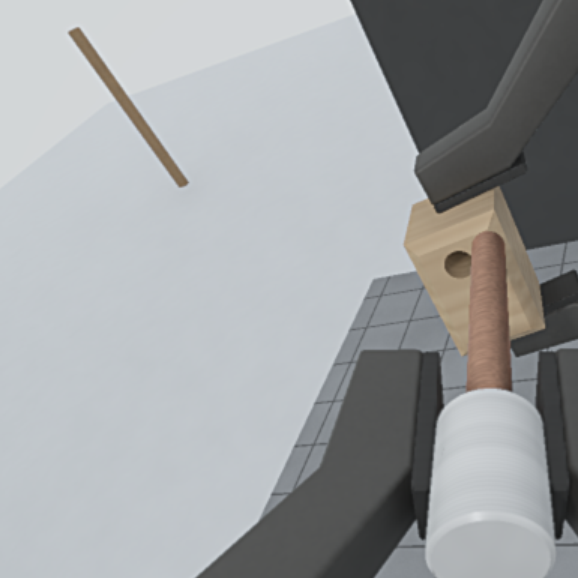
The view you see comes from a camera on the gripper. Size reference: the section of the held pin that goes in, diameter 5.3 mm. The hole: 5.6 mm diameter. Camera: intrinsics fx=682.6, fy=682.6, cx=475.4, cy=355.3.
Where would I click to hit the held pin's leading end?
(488, 246)

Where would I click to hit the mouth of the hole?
(459, 264)

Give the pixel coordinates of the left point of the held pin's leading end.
(471, 245)

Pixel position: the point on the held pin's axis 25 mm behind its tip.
(489, 331)

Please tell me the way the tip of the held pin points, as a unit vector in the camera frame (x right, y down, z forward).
[0.01, -0.57, 0.82]

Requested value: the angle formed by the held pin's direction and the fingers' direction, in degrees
10°

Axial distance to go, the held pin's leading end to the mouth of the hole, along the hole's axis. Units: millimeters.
10.9 mm

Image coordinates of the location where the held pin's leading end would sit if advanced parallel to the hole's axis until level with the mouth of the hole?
(488, 218)

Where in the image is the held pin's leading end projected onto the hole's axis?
(457, 295)

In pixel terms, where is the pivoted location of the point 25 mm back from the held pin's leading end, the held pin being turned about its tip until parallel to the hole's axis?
(489, 331)

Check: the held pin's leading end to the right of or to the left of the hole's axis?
right

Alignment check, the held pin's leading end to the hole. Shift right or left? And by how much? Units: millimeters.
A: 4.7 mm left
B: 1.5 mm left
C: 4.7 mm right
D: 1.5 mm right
A

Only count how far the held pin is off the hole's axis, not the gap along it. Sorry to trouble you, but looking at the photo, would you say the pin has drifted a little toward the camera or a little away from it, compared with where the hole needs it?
toward

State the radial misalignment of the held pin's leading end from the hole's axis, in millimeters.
10.2 mm
